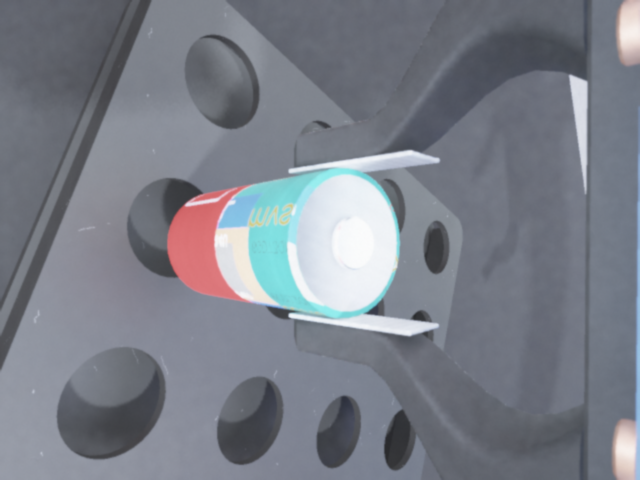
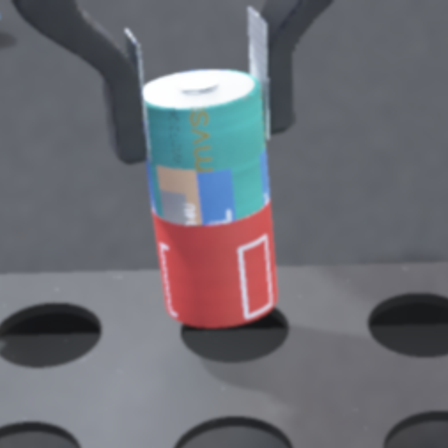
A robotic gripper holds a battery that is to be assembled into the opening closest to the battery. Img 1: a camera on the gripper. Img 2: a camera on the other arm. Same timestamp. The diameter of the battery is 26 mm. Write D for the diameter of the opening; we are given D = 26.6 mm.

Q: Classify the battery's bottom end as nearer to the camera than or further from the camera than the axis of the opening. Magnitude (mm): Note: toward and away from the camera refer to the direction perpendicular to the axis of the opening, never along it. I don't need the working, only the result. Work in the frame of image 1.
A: further, 4.4 mm
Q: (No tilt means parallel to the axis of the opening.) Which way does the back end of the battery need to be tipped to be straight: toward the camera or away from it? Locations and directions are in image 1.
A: The back end needs to be tipped away from the camera.
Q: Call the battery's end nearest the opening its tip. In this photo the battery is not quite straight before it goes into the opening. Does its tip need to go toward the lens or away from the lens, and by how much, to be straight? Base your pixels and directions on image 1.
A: Toward the lens, 9°
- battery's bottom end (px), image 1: (216, 244)
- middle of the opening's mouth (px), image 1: (175, 227)
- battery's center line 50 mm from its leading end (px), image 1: (350, 243)
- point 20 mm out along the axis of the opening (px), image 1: (220, 226)
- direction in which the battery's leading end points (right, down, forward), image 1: [-0.62, -0.01, 0.78]
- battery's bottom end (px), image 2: (221, 301)
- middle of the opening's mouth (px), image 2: (234, 329)
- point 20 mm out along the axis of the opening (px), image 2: (230, 259)
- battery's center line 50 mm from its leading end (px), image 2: (198, 88)
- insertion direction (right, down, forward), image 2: [0.02, 0.74, 0.67]
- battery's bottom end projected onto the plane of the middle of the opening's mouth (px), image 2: (224, 343)
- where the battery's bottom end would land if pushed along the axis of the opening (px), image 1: (190, 244)
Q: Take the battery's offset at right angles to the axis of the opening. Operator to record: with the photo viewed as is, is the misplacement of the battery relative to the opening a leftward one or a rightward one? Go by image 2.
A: Leftward
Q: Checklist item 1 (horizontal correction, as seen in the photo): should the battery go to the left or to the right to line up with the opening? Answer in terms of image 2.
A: Right
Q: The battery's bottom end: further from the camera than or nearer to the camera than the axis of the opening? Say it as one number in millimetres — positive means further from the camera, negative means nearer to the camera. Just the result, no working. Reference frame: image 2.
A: -5.7
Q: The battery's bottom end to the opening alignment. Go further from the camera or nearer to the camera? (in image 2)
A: further
